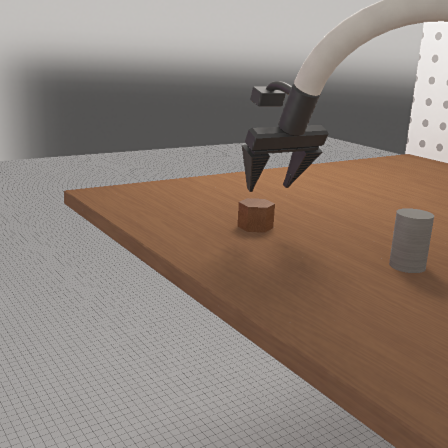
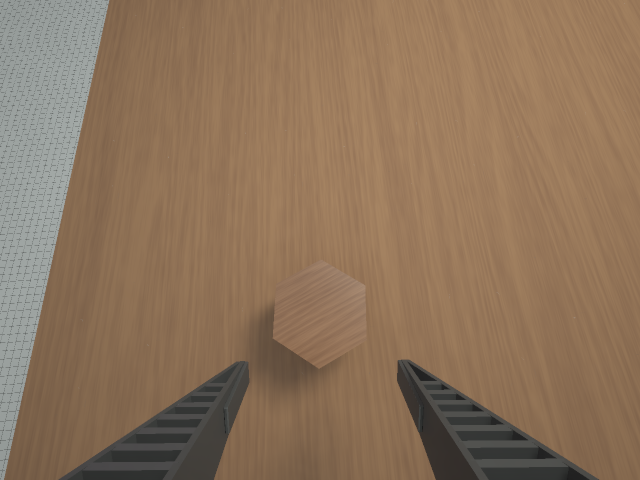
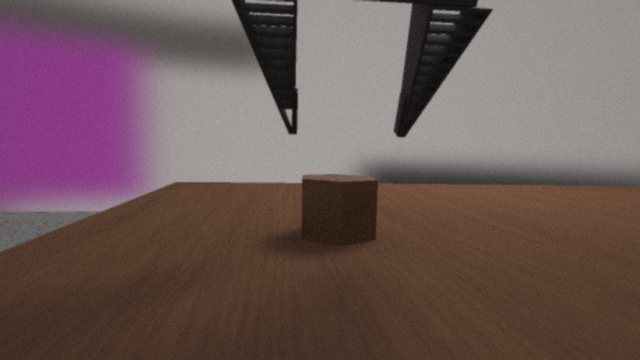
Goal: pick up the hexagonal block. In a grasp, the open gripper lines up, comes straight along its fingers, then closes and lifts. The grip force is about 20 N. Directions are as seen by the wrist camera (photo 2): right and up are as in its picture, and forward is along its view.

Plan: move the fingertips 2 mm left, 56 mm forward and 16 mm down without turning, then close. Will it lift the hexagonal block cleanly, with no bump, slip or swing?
No.

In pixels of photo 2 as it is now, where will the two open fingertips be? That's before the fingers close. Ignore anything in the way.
(268, 354) and (369, 353)
